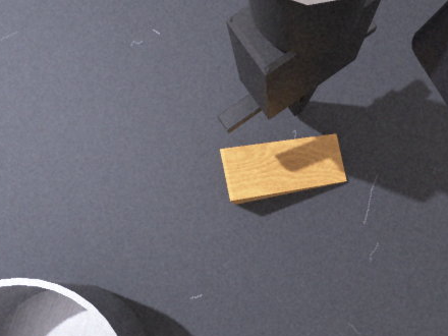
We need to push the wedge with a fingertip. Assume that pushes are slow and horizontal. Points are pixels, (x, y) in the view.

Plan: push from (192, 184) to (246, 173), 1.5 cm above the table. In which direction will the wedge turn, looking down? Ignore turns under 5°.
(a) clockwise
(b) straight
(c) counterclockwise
b

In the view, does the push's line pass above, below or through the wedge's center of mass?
Through it

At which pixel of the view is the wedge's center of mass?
(270, 170)

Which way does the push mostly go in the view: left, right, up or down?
right
